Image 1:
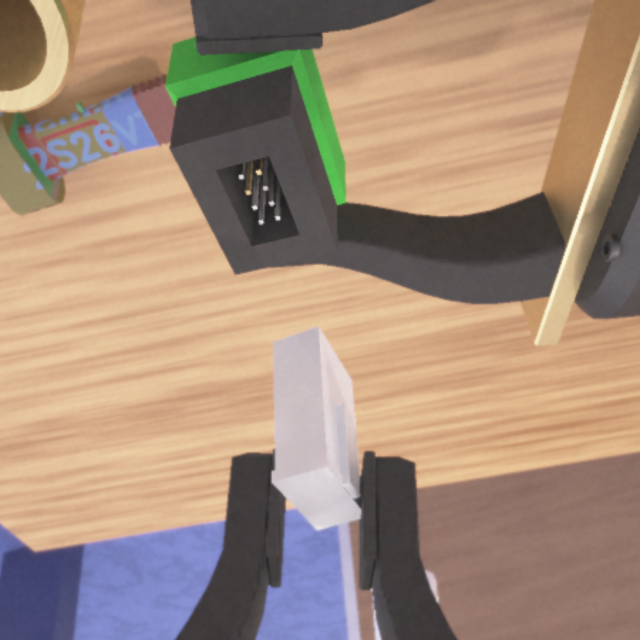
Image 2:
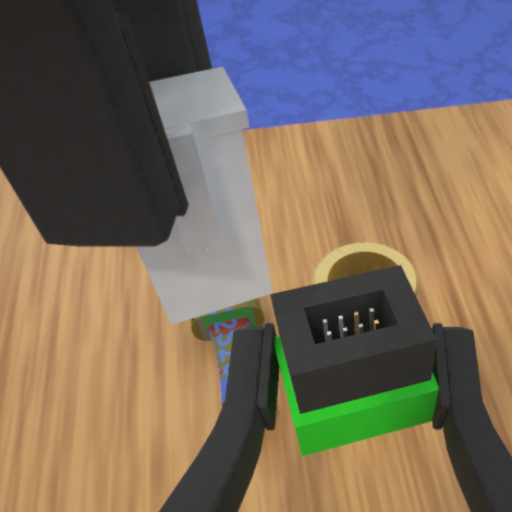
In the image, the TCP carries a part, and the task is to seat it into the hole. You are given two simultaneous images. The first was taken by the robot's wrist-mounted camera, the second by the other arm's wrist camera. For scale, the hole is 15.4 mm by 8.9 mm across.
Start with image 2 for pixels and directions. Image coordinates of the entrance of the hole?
[350, 316]
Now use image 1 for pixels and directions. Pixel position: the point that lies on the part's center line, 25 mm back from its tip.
[320, 477]
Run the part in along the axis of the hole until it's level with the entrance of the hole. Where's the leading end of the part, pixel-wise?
[314, 292]
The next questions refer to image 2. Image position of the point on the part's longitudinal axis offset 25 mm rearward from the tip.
[168, 140]
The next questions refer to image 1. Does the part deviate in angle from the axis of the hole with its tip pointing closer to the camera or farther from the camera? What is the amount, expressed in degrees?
Farther, 2°
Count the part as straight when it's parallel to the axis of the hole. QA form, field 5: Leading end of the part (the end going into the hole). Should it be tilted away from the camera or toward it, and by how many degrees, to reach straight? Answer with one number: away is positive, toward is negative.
-2°
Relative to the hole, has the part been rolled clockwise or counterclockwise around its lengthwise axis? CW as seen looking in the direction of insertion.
Counterclockwise
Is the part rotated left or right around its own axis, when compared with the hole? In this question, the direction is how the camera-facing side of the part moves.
Left
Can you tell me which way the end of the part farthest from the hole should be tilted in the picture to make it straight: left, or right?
Left
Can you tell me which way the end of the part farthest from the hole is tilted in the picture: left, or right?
Right
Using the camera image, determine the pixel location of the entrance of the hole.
[259, 204]
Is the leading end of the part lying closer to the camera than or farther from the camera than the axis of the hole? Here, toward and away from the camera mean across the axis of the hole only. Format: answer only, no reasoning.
Farther
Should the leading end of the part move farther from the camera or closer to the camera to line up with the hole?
Closer
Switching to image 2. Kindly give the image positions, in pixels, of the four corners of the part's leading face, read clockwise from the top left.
[159, 284], [255, 255], [272, 294], [172, 326]
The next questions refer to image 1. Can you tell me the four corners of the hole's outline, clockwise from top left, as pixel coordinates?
[215, 170], [269, 156], [299, 235], [251, 246]
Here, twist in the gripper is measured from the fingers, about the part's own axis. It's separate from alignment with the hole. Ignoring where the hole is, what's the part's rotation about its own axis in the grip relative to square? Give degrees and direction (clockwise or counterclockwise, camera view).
24° counterclockwise
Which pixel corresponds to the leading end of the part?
[313, 360]
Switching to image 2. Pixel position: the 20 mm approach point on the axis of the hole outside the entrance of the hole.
[345, 230]
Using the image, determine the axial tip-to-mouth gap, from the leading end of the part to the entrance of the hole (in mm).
16.6 mm
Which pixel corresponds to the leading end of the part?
[215, 289]
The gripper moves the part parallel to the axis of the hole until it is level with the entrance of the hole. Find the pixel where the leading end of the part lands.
[238, 355]
